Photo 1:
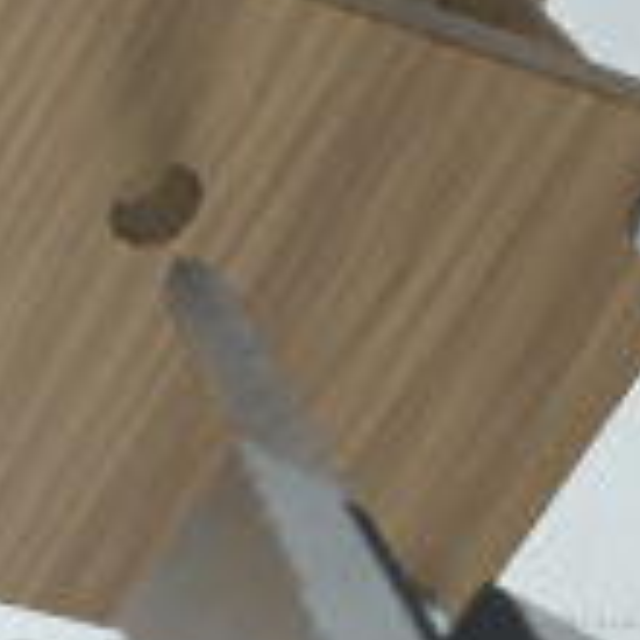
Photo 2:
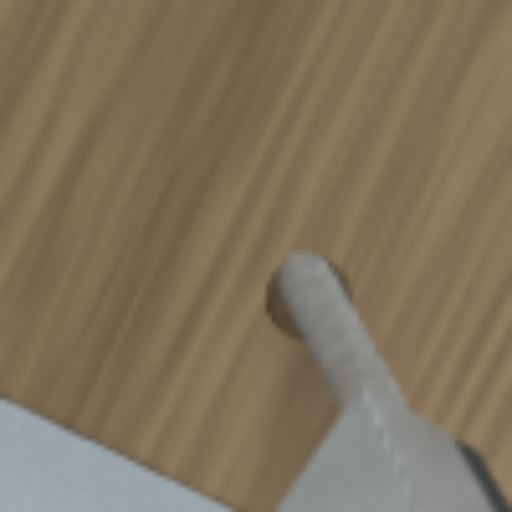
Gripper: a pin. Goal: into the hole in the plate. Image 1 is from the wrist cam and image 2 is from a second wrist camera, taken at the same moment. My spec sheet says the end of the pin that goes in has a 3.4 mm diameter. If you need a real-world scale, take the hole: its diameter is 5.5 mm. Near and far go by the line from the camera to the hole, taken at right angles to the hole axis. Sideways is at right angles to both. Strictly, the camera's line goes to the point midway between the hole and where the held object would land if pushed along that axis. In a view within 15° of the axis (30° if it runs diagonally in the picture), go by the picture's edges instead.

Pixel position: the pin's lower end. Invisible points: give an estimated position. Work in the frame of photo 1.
[177, 261]

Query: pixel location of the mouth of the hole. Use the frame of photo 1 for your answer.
[155, 205]

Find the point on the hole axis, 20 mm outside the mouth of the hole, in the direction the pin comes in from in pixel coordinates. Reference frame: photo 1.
[298, 411]

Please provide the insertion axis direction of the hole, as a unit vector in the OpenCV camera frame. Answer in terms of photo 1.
[-0.23, -0.56, 0.80]

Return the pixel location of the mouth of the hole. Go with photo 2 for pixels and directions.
[308, 298]

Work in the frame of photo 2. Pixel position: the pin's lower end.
[292, 255]

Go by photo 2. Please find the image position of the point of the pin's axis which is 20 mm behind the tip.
[349, 362]

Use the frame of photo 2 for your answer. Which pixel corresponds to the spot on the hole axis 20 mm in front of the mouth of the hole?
[289, 312]

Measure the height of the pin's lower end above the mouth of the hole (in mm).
1.7 mm

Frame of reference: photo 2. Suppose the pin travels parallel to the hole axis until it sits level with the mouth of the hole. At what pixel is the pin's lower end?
[294, 254]

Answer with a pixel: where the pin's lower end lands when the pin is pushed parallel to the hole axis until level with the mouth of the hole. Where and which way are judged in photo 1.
[166, 245]

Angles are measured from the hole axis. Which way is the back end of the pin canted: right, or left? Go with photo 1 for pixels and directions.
It's canted left.

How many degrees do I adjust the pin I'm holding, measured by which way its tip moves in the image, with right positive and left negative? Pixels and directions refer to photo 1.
-2°

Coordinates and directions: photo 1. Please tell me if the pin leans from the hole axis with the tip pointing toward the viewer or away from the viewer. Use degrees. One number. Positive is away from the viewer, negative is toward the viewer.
21

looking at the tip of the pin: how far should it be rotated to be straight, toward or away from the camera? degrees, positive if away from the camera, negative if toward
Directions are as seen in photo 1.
-21°

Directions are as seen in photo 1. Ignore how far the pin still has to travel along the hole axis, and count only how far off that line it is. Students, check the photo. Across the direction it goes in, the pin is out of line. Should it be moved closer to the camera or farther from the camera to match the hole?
Closer

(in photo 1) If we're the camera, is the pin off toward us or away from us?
away from us
